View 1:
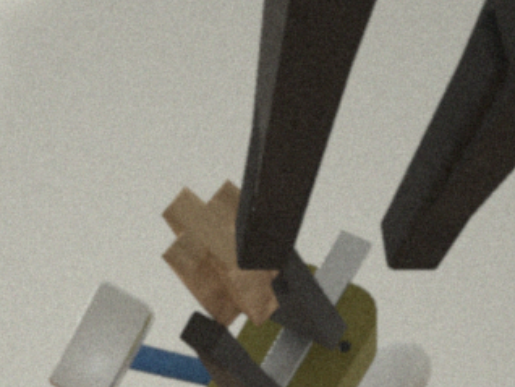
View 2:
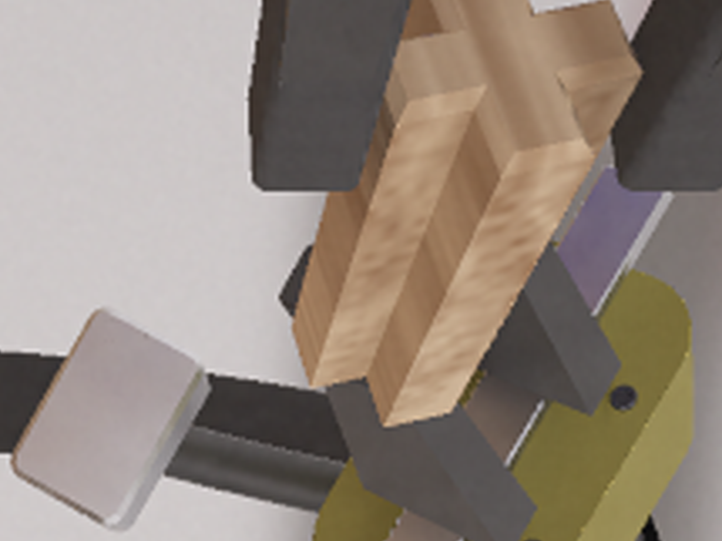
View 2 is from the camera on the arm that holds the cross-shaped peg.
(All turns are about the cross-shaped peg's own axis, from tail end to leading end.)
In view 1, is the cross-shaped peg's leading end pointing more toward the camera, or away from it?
Toward
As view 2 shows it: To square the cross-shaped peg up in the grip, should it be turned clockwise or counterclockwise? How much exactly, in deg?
Clockwise, 14 degrees
